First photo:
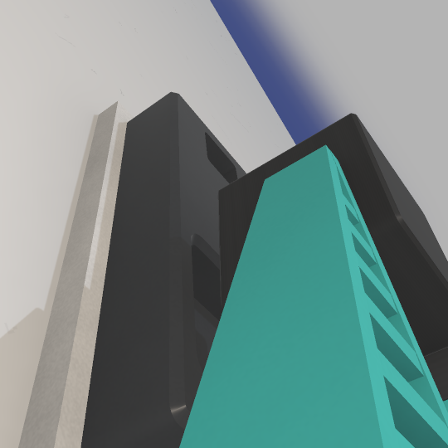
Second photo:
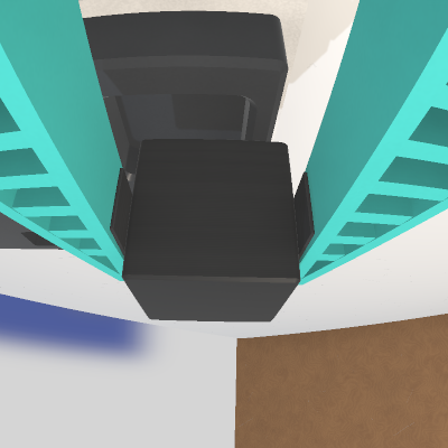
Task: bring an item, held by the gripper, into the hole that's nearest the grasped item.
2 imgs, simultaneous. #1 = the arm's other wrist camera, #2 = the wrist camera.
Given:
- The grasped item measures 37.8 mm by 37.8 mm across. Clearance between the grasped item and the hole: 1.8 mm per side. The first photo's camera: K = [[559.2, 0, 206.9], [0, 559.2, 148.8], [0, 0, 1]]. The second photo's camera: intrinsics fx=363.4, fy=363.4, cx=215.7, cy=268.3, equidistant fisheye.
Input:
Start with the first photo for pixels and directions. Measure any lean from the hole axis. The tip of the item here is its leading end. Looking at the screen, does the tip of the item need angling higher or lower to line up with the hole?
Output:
Lower
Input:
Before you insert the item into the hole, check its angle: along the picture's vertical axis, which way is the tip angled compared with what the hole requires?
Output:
Up
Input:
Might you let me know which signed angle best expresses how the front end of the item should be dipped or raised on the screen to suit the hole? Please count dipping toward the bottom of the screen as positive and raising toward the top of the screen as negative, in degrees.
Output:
+2°
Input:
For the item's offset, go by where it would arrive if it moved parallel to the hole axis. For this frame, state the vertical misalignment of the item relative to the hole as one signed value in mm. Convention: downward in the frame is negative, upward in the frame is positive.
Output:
+8.4 mm
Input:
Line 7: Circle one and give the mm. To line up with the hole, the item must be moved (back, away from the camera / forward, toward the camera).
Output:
Back, away from the camera, 7.7 mm
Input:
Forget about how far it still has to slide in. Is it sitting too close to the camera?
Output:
Yes
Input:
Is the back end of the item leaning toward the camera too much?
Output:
Yes
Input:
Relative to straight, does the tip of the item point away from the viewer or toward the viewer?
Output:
away
